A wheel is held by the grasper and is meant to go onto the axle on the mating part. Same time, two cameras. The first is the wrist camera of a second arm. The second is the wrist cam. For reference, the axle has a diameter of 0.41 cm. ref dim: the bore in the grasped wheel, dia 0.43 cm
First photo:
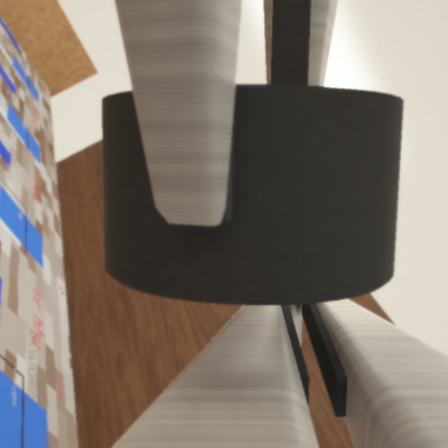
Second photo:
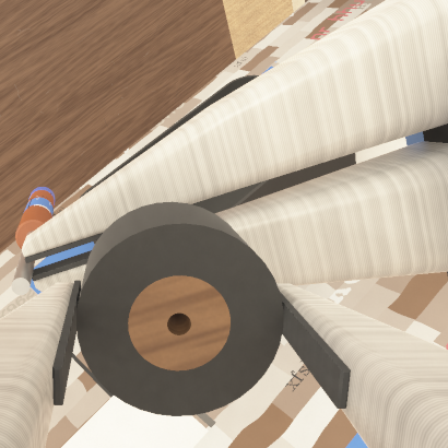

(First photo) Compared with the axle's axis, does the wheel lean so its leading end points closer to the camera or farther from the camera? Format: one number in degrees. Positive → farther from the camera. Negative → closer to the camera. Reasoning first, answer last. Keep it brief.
If it were straight, the wheel would be seen about 72° from end-on
It's seen about 78° from end-on
Its back end leans 78 - 72 = 6° farther from the camera, so its leading end points closer to the camera
Final answer: -6

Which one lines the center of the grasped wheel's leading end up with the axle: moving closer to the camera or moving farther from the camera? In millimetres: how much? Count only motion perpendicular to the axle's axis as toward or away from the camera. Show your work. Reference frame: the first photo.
The first photo: leading end at (246, 269), axle at (293, 229)
The second photo: leading end at (168, 283), axle at (20, 286)
Let g be the gap along the axis, d the offset away from the first photo's camera, and s the offset to the right in the first photo
s ≈ -7.2 mm
In the first photo it looks -5.5 mm out along the axis: 0.97 g + 0.23 d + 0.01 s = -5.5
In the second photo it looks 31.4 mm across the axis (right is positive): -0.88 d - 0.48 s = 31.4
Solving: g = 1.9 mm, d = -31.8 mm
Final answer: 31.8 mm farther

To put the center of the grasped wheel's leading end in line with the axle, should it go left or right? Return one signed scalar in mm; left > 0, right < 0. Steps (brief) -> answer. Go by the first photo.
Leading end at (246, 269), axle at (293, 229)
Gap along the axis ≈ 2.1 mm
Pushed straight on, it lands at (246, 284)
Its miss has a component of 44.4 px left
Scale that way ≈ 6.17 px/mm
Offset = 44.4 / 6.17 = 7.2 mm
Final answer: -7.2
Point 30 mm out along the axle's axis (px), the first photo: (296, 65)
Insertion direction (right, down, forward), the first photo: [0.02, 0.97, 0.24]
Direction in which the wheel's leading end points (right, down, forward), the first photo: [-0.01, 0.99, 0.14]
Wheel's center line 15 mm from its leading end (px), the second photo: (175, 310)
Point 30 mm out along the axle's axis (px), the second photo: (5, 347)
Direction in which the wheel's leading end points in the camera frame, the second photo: [0.03, -0.22, 0.98]
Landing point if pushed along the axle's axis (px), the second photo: (166, 280)
